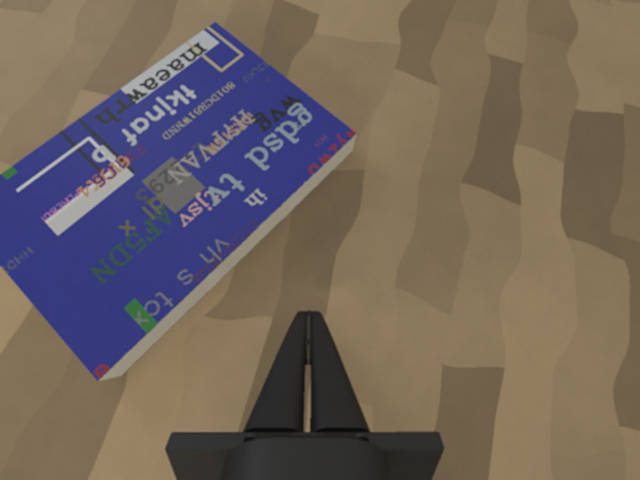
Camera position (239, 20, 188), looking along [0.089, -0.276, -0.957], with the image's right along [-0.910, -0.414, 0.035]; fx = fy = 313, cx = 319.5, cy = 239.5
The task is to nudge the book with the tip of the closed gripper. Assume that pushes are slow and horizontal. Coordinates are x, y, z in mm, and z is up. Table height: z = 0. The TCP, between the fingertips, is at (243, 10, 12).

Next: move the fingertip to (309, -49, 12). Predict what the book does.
It slides, and turns counterclockwise by about 15° (seen from above).

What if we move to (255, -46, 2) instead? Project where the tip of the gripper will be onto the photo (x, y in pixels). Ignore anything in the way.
(329, 222)
